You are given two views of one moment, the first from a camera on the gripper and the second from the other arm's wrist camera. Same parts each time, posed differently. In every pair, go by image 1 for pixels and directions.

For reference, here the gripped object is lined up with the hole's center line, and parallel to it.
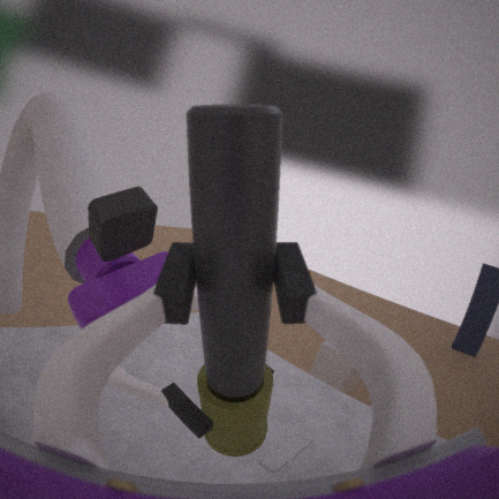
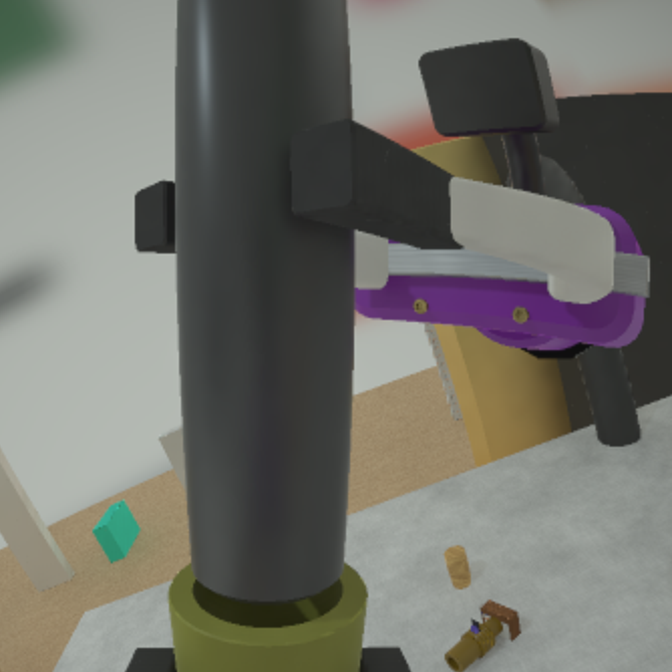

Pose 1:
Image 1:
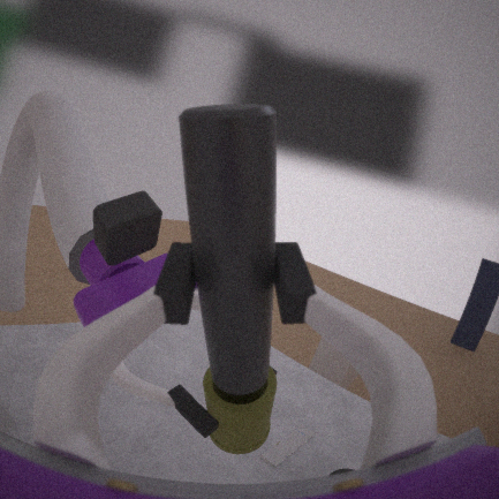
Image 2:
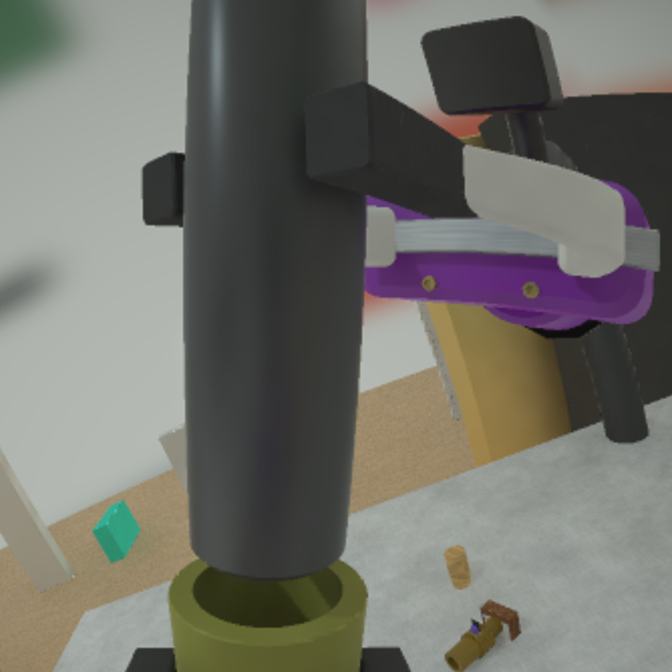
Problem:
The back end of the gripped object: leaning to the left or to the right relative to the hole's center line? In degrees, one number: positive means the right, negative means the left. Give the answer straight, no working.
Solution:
-2
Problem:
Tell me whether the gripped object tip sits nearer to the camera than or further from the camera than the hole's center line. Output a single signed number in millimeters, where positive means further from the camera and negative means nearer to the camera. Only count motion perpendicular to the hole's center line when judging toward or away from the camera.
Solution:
0.1
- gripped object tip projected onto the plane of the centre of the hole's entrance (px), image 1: [239, 381]

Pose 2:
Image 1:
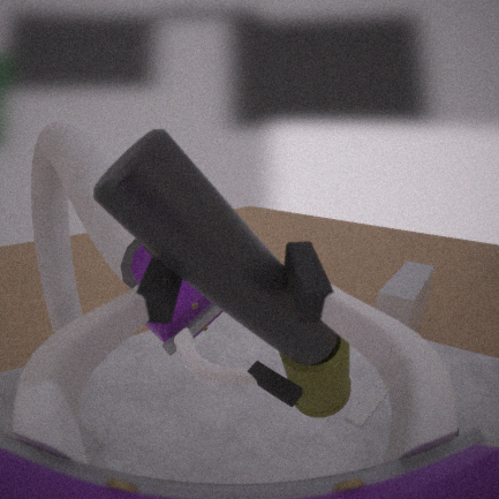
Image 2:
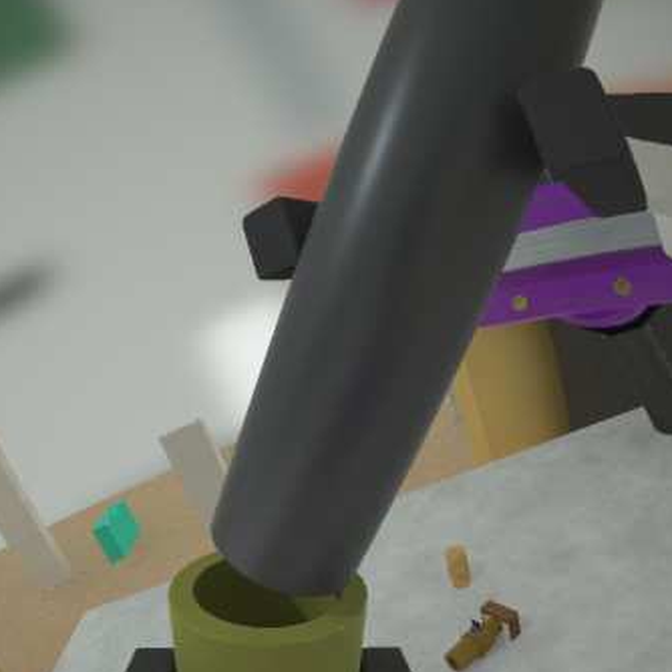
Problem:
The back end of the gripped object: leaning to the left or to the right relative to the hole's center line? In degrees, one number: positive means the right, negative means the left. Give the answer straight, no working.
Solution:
-19
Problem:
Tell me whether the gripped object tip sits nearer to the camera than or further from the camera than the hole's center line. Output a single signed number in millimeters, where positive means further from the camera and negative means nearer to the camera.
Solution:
-3.1
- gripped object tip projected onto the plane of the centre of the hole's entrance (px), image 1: [313, 347]

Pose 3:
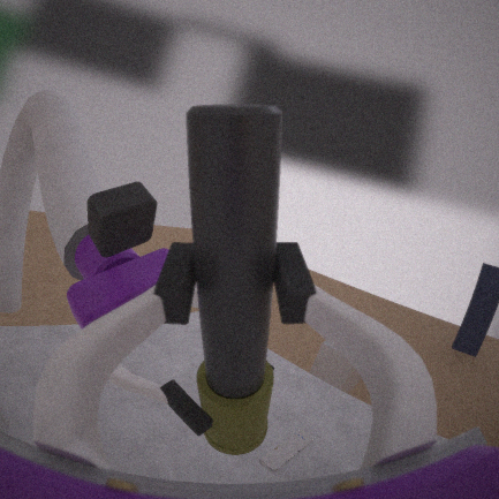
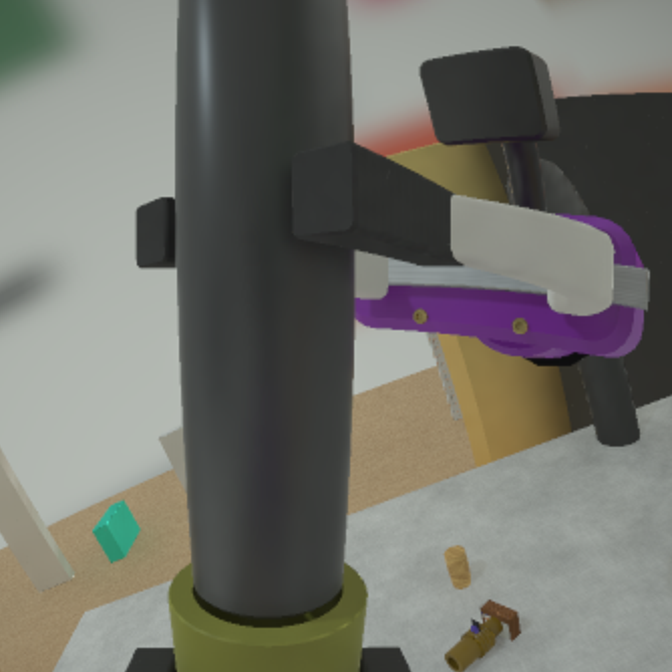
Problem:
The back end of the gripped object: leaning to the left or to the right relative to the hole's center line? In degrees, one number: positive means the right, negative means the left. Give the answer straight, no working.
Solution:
0
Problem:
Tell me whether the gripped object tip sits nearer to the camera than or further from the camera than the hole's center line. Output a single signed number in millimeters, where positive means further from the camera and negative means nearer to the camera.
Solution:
-0.2
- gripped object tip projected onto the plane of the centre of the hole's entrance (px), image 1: [235, 375]

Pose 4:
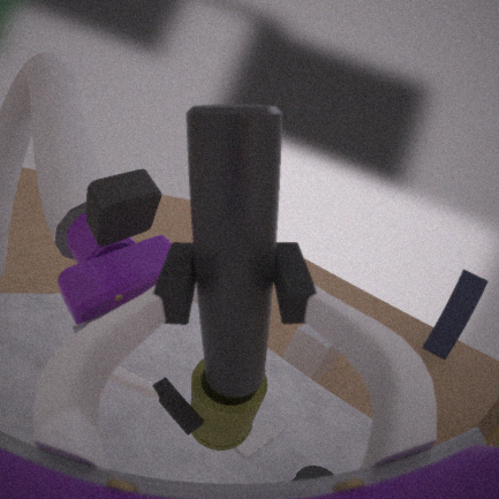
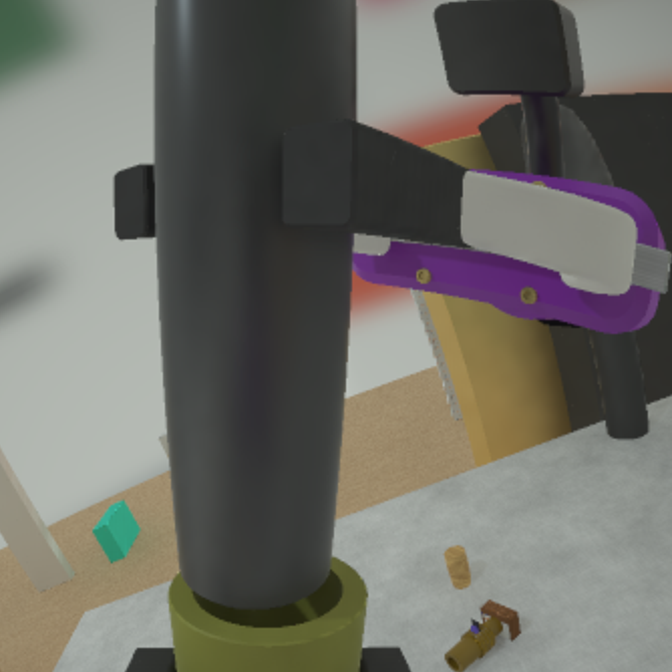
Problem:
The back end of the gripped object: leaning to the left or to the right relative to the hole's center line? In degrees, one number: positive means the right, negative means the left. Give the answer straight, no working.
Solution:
-7
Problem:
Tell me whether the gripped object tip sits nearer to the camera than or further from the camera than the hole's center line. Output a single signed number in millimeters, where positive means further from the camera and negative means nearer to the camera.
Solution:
1.8
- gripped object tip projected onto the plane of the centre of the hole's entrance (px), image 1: [234, 379]

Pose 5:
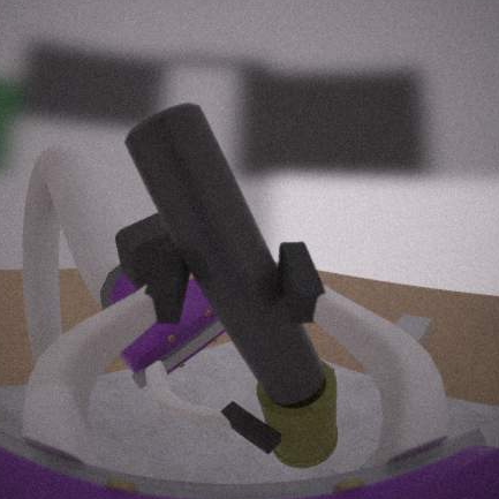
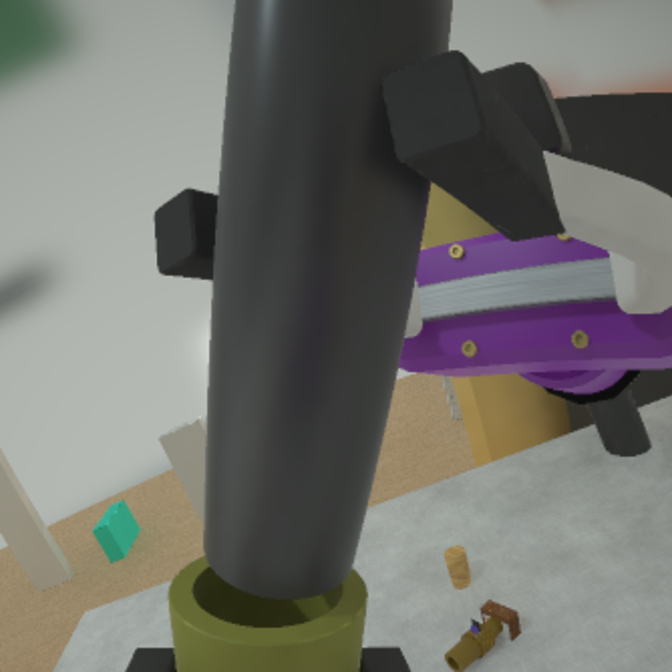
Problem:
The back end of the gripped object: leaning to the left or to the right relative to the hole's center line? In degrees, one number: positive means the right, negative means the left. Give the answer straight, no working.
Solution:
-13
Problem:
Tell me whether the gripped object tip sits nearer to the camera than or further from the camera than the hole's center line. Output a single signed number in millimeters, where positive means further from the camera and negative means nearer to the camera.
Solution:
-3.0
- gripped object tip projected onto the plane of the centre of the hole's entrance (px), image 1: [296, 388]
